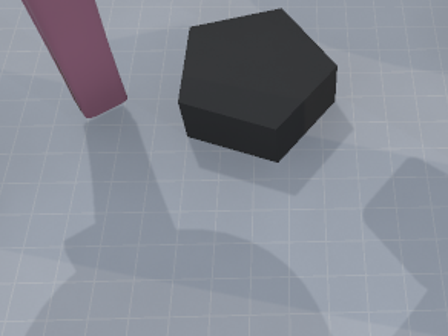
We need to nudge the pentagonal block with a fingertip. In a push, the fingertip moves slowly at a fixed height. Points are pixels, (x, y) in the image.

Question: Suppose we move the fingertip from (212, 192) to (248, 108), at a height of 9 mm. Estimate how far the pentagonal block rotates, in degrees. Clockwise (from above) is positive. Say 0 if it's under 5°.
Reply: 0
